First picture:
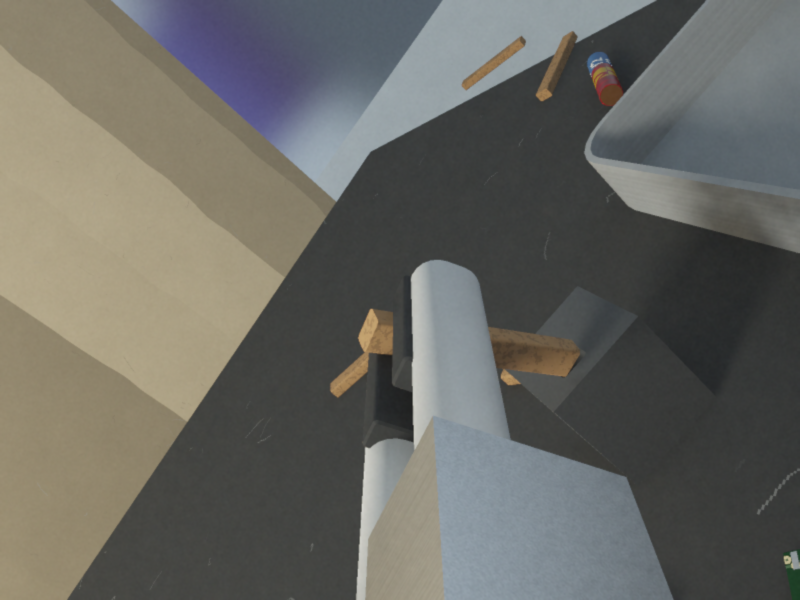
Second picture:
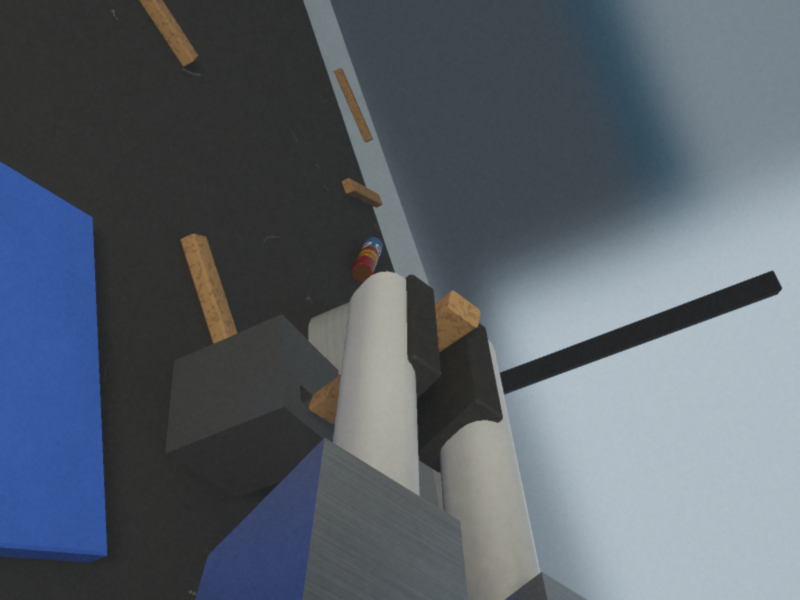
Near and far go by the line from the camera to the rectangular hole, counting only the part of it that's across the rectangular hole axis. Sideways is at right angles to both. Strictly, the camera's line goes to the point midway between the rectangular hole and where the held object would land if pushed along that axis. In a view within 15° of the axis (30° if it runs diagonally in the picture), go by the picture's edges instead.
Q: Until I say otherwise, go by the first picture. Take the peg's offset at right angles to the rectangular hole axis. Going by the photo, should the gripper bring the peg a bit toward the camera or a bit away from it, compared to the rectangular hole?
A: A bit away from the camera, 4.2 mm.
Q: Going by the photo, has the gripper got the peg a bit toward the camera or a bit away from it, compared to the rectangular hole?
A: A bit toward the camera, 4.2 mm.
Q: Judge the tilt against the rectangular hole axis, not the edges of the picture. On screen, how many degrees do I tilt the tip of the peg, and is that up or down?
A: 26.6°, down
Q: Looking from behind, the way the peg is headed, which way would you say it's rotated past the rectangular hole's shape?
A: Clockwise.
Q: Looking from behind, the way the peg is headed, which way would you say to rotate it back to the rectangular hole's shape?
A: Counterclockwise.
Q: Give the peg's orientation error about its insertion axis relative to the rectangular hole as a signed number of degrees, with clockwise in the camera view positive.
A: 16.0°
